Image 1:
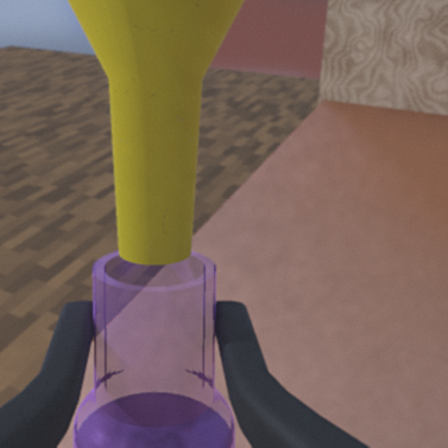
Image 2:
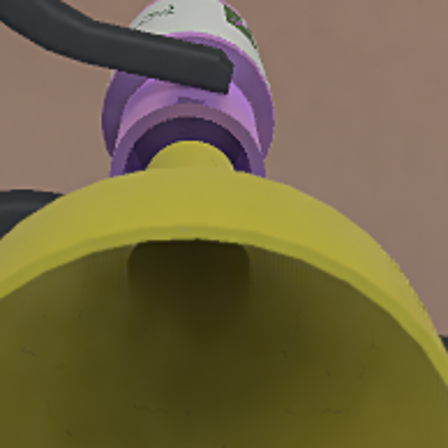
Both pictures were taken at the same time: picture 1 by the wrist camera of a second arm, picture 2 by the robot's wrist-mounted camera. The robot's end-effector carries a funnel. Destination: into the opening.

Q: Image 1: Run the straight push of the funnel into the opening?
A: Yes. It's lined up and straight, so push it straight in.
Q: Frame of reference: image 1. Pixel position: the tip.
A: (155, 252)
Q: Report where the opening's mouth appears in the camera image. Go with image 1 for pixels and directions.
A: (154, 266)
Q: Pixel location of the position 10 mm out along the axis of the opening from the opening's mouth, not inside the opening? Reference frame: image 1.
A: (154, 199)
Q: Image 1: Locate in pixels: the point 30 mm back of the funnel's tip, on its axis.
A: (155, 46)
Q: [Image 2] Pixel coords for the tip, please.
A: (190, 185)
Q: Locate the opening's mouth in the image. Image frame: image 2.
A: (187, 178)
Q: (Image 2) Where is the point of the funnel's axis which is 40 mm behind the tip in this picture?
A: (187, 366)
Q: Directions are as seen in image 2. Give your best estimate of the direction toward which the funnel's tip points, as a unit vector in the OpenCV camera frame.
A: [-0.01, -0.16, 0.99]
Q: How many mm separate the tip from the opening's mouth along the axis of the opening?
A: 2 mm
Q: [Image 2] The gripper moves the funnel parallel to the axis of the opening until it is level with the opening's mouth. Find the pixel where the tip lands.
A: (190, 179)
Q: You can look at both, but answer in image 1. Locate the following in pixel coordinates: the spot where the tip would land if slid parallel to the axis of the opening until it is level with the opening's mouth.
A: (155, 265)
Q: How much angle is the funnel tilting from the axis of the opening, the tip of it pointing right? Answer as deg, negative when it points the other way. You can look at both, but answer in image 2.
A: 0
